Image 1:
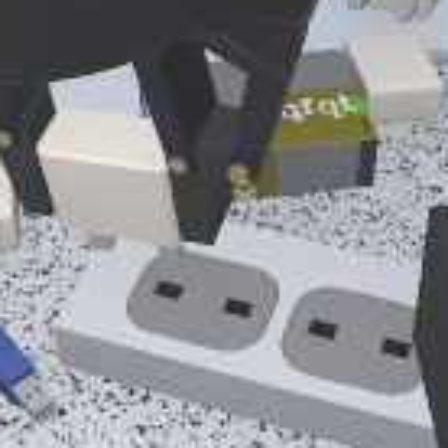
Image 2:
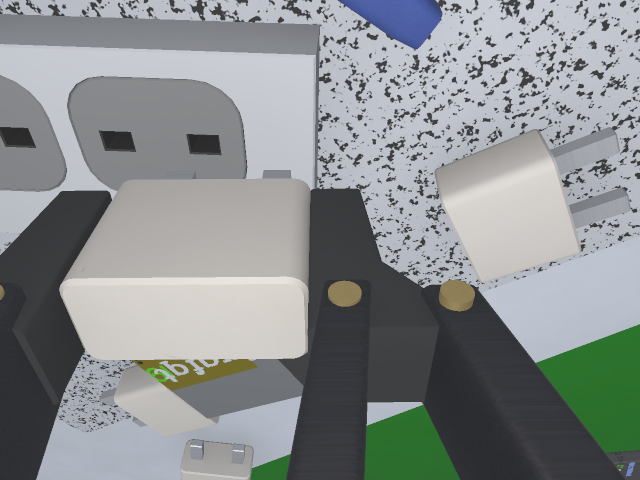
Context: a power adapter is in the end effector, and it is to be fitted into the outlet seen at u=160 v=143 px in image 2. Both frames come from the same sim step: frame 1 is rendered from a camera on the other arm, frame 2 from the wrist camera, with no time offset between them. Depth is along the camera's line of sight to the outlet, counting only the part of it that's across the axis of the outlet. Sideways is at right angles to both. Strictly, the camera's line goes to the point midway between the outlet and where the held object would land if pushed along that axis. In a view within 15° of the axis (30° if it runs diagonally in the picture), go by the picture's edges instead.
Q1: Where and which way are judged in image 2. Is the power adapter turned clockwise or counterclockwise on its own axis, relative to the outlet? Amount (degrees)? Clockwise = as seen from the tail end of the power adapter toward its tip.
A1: 1° counterclockwise
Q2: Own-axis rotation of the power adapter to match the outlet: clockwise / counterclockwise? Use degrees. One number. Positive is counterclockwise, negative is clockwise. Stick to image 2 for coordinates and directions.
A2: -1
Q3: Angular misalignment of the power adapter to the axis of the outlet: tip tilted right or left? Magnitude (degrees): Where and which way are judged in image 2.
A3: 0°
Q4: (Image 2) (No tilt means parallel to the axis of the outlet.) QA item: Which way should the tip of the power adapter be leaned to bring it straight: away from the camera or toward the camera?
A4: The tip should be leaned 6° toward the camera.
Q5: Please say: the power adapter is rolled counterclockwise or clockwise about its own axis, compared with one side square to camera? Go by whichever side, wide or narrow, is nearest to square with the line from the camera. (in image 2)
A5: Counterclockwise
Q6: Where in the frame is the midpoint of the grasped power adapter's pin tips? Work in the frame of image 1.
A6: (138, 252)
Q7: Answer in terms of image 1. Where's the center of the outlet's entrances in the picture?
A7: (203, 298)
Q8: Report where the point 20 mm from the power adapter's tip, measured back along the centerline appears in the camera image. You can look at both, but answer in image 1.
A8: (127, 205)
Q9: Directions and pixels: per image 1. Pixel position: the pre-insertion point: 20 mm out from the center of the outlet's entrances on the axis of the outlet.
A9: (200, 251)
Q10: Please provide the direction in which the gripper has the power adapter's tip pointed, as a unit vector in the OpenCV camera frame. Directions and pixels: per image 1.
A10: [0.09, 0.60, 0.79]
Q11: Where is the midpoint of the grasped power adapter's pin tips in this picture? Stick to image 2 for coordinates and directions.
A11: (230, 176)
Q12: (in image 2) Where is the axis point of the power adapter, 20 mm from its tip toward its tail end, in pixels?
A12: (217, 226)
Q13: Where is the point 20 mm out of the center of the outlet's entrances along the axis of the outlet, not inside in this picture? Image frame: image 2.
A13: (135, 190)
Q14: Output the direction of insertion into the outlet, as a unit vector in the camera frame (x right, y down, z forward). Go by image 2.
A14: [0.04, -0.67, 0.74]
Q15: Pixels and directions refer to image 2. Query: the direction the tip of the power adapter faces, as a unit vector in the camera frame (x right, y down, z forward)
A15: [0.00, -0.60, 0.80]
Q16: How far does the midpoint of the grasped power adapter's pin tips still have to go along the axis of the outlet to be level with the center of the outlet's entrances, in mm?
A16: 13 mm
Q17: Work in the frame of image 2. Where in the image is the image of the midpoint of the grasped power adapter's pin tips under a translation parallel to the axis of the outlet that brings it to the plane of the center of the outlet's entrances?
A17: (239, 147)
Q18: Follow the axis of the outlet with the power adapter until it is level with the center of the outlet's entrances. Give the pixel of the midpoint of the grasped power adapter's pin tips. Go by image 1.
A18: (141, 281)
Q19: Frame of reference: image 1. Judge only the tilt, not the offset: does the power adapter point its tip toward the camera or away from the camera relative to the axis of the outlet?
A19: Away
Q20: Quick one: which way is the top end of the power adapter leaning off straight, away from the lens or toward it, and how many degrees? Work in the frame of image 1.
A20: Toward the lens, 4°
